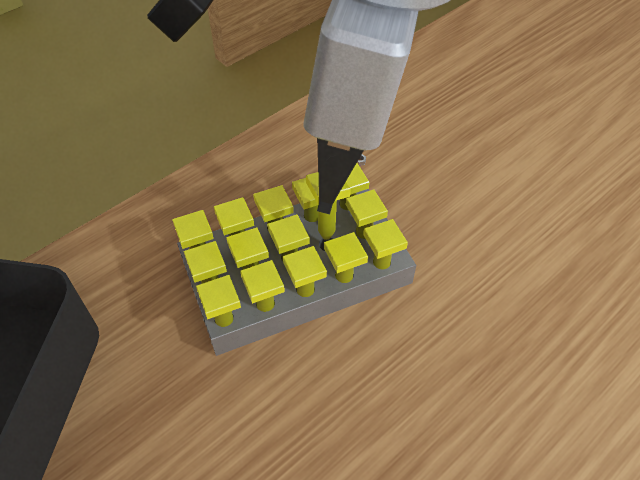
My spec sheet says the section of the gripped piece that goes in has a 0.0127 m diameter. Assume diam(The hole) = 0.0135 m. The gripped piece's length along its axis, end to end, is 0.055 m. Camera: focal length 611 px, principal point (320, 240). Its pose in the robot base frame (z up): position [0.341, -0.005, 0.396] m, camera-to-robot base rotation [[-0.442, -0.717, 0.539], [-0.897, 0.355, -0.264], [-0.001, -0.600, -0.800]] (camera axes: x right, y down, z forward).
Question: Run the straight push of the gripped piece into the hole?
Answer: No. Swing the gripped piece's upper end 5° nearer to the camera, pivoting on its tip. Shift the gripped piece 1.1 mm to the right and 4.0 mm further from the camera. Then push it straight in.

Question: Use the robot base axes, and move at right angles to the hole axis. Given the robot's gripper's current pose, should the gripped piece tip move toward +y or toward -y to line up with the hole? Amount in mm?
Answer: 2.8 mm -y

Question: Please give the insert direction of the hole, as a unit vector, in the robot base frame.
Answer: [0.00, 0.00, -1.00]

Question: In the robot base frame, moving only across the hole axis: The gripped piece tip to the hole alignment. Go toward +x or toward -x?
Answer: +x

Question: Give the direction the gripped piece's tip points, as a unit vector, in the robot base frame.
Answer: [-0.07, 0.05, -1.00]

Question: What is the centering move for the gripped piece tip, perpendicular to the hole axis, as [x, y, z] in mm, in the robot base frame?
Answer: [3.1, -2.8, 0.0]
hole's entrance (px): (327, 244)
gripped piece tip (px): (326, 236)
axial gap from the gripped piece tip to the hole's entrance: 15.2 mm
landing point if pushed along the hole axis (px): (326, 248)
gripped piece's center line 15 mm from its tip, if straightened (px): (326, 223)
